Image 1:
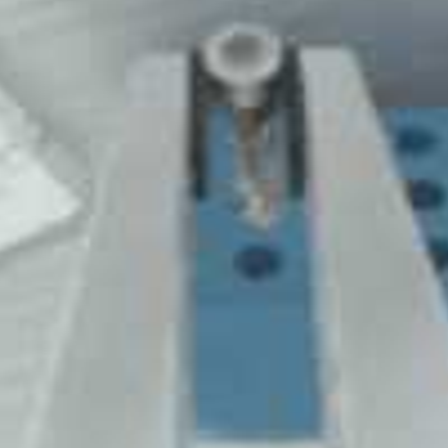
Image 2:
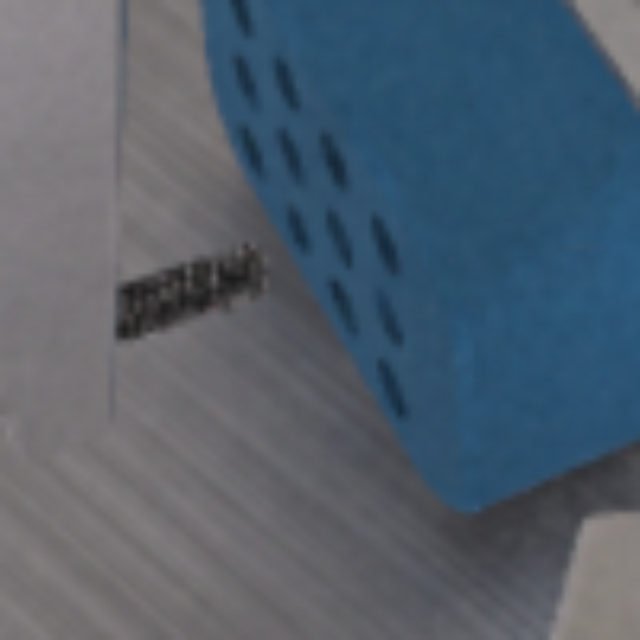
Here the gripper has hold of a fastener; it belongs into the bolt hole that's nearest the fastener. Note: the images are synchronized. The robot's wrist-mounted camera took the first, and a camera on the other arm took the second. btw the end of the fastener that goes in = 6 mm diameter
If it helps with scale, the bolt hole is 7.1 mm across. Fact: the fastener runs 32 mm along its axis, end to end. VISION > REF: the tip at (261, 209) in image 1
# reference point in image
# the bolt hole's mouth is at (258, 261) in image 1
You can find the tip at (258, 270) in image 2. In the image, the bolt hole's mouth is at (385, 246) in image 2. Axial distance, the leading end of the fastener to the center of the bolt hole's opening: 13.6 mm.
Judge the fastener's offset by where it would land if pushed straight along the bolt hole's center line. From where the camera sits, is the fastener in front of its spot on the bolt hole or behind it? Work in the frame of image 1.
in front
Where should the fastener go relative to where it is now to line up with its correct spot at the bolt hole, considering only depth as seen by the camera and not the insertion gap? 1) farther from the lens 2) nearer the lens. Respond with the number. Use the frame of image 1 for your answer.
1
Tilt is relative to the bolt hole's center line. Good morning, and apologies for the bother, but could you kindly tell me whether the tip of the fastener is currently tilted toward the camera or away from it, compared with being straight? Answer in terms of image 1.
Away
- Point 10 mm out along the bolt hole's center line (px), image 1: (256, 212)
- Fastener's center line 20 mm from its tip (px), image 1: (250, 114)
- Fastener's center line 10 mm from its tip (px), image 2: (166, 299)
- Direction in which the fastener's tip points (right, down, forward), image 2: [0.80, -0.24, 0.55]
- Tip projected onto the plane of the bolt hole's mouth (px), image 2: (381, 221)
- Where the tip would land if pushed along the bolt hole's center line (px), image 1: (263, 278)
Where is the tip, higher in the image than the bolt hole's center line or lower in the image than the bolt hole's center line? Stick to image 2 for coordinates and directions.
Higher
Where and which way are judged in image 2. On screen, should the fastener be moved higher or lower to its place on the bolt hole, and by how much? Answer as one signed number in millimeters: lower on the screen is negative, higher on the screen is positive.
-3 mm
